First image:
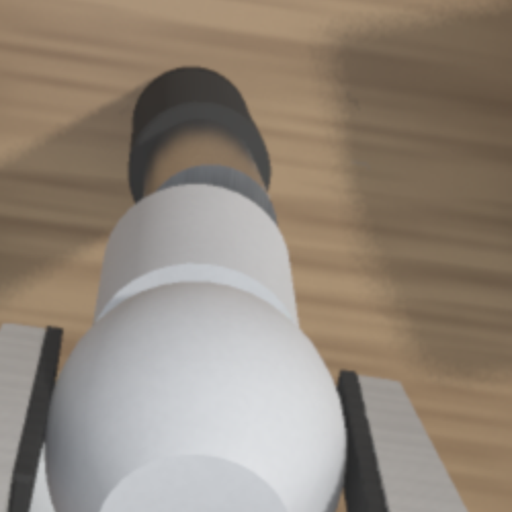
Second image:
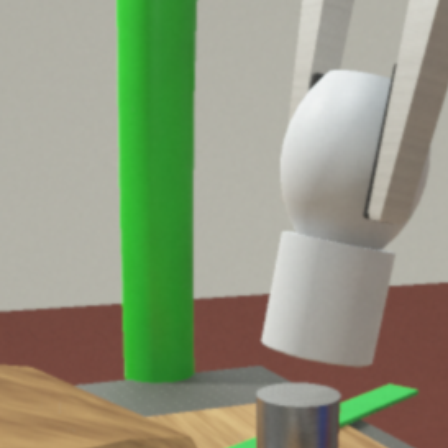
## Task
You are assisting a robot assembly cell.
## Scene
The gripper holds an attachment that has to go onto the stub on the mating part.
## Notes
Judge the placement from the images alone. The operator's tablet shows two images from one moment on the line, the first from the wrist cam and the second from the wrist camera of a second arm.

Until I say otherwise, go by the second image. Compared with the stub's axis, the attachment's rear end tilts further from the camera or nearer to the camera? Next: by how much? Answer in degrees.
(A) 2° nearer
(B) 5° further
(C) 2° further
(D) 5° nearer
B

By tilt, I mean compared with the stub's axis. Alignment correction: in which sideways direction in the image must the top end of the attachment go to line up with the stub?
Left

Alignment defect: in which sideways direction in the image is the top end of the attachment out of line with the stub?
Right
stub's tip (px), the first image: (210, 231)
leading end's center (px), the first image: (196, 270)
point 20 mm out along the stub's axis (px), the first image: (217, 271)
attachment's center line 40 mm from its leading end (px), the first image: (194, 452)
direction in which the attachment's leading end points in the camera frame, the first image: [0.03, -0.31, 0.95]
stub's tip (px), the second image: (298, 394)
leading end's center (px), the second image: (316, 352)
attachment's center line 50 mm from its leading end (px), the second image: (367, 100)
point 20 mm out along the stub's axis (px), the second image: (301, 299)
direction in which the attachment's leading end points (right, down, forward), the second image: [-0.19, 0.96, 0.22]
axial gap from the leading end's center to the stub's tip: 9.0 mm
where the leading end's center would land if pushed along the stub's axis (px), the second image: (315, 394)
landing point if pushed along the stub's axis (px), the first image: (193, 252)

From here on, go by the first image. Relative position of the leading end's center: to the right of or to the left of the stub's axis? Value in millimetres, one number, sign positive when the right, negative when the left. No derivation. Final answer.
-2.1

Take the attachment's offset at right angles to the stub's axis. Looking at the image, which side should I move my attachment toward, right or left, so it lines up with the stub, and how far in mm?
Right, 2.1 mm
